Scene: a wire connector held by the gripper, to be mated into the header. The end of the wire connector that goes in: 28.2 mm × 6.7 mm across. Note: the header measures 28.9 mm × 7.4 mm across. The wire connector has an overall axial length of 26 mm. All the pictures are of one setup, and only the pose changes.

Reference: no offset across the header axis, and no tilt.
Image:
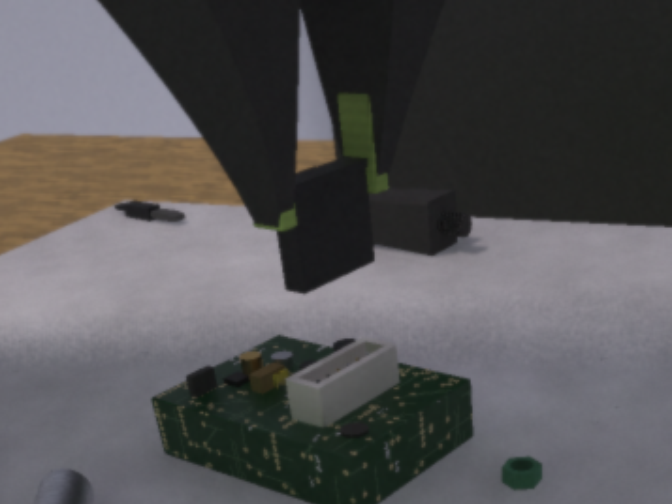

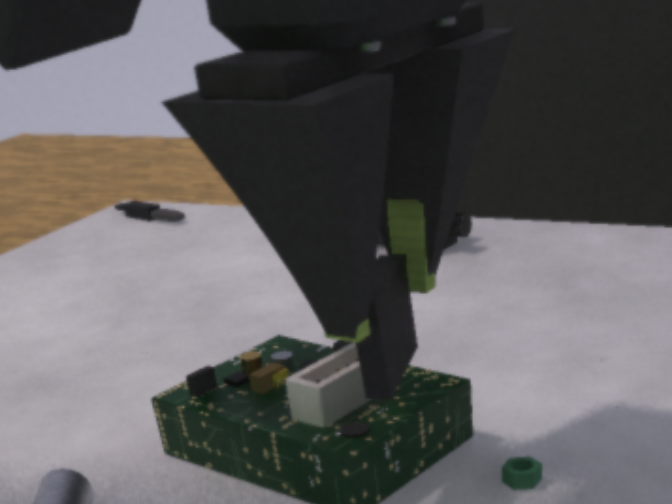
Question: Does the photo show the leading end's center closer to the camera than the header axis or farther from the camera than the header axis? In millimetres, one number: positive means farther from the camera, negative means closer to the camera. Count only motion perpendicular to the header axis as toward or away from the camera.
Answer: -14.6
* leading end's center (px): [393, 372]
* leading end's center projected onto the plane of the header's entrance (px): [393, 377]

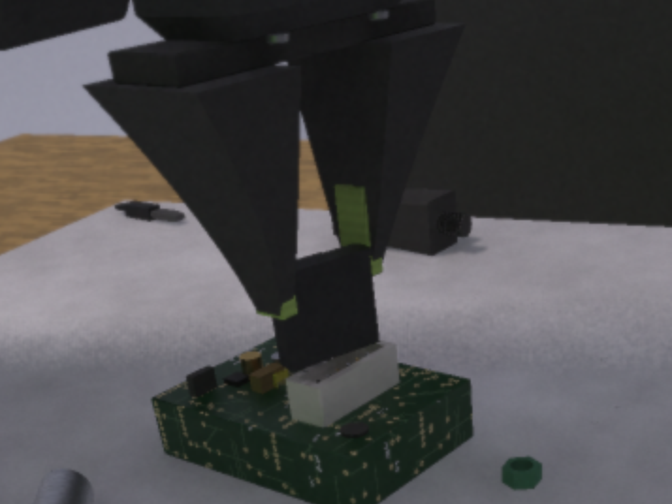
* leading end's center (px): [330, 353]
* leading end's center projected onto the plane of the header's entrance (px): [332, 362]

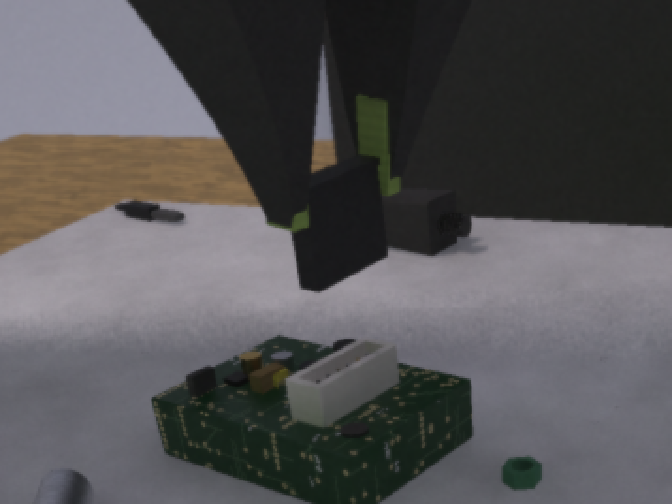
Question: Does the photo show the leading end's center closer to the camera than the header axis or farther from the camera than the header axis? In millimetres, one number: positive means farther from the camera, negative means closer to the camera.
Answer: +7.5
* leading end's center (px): [345, 272]
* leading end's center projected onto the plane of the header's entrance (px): [354, 349]

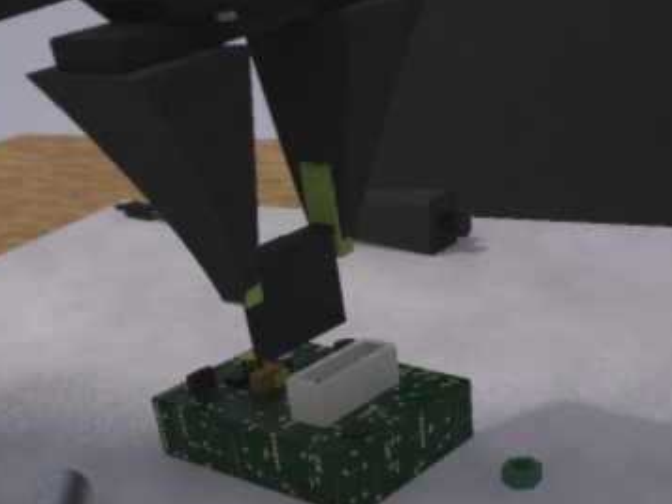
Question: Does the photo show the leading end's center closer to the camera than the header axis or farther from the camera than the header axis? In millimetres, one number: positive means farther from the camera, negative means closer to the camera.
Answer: -2.7
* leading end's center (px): [301, 339]
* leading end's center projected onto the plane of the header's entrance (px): [306, 369]

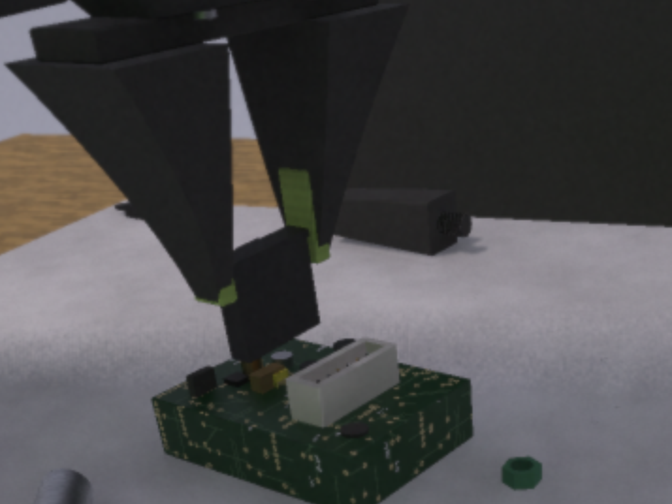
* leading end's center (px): [277, 341]
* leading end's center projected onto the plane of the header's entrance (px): [281, 368]

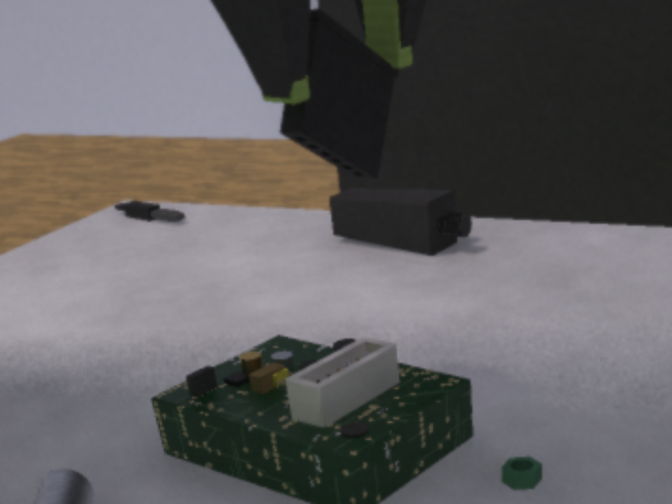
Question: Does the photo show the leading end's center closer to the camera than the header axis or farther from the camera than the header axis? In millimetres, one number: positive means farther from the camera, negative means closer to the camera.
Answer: -10.4
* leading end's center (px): [330, 157]
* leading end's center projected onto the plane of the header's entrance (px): [356, 374]

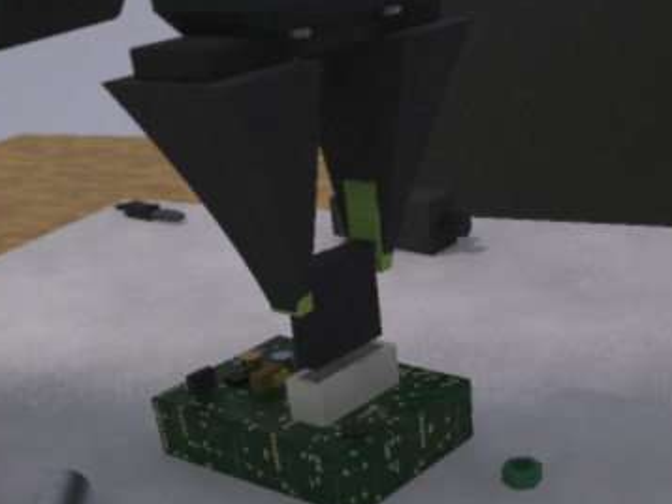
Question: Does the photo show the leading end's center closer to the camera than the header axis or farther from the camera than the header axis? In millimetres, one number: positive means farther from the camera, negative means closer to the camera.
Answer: 0.0
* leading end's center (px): [341, 350]
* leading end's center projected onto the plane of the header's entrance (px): [342, 361]
